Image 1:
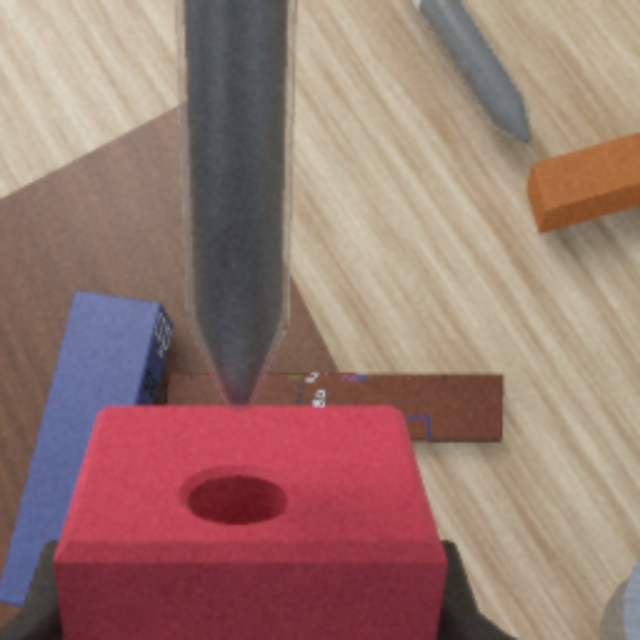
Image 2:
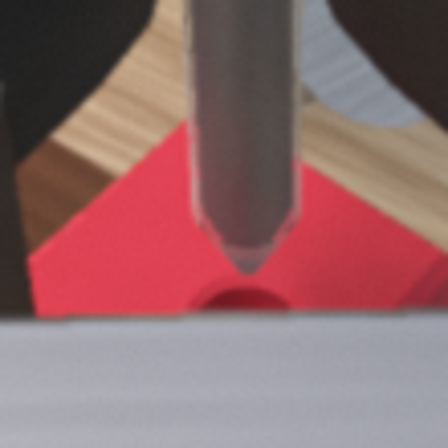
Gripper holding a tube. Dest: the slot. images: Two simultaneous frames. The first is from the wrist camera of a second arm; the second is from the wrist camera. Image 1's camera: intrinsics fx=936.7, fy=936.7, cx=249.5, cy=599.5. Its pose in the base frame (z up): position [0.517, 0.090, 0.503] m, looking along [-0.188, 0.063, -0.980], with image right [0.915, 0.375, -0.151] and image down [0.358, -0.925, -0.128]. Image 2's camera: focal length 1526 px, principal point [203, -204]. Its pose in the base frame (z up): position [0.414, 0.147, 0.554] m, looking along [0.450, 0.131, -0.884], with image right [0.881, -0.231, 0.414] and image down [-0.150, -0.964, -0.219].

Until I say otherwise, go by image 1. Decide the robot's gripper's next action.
It's lined up and straight, so slide it straight in.
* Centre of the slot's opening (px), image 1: [237, 493]
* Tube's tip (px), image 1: [238, 407]
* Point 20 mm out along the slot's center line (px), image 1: [236, 341]
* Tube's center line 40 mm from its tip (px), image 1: [235, 13]
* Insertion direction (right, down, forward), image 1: [0.00, 0.80, 0.60]
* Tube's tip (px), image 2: [248, 264]
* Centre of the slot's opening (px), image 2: [246, 329]
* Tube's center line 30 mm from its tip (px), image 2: [243, 74]
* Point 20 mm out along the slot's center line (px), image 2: [243, 217]
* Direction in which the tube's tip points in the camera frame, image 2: [0.03, 0.80, 0.59]
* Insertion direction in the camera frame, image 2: [0.03, 0.80, 0.59]
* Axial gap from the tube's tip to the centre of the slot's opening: 12.0 mm
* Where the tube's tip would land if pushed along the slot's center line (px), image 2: [249, 329]
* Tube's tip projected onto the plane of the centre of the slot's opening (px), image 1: [239, 494]
